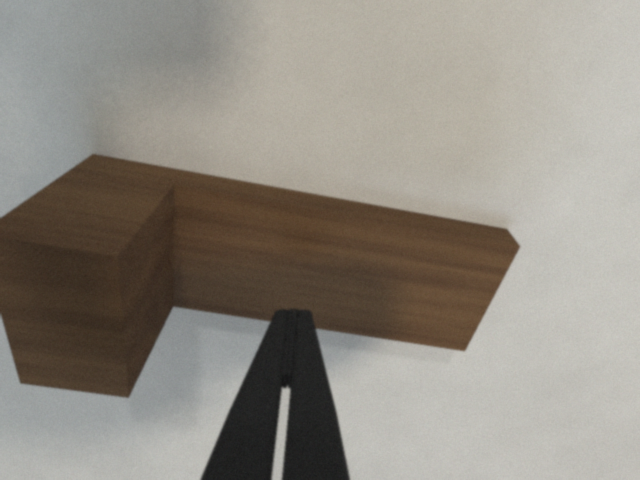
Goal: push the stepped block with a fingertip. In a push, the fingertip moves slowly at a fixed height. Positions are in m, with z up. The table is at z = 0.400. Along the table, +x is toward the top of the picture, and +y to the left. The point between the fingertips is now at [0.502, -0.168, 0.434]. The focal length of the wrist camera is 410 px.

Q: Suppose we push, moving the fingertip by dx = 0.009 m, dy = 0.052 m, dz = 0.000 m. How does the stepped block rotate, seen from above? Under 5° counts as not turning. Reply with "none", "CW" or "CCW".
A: none

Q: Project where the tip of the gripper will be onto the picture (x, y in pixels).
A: [114, 289]

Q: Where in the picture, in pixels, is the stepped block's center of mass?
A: [225, 268]

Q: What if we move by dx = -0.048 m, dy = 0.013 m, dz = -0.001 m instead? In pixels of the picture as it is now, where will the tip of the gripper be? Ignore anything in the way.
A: [263, 413]

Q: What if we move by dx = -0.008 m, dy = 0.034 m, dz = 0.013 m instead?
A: [170, 366]

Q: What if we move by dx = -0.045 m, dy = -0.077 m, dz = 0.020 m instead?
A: [541, 469]

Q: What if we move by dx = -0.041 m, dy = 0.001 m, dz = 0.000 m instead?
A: [295, 404]
